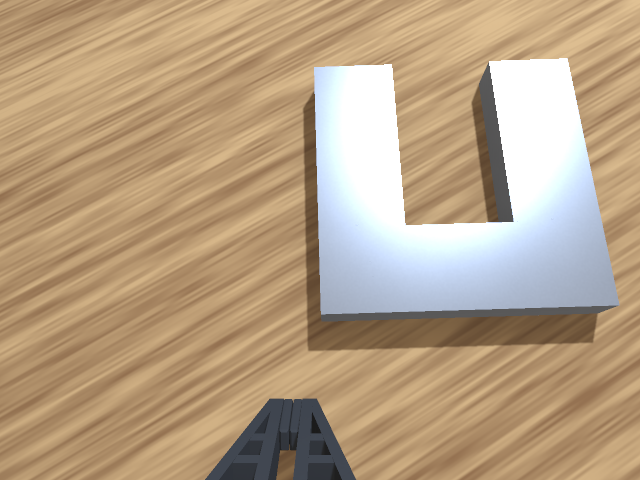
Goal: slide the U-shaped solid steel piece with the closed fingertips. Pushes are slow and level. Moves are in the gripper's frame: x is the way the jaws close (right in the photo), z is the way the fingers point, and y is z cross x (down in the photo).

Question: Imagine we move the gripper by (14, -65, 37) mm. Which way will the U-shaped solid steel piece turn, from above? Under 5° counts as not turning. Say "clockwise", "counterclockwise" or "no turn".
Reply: clockwise
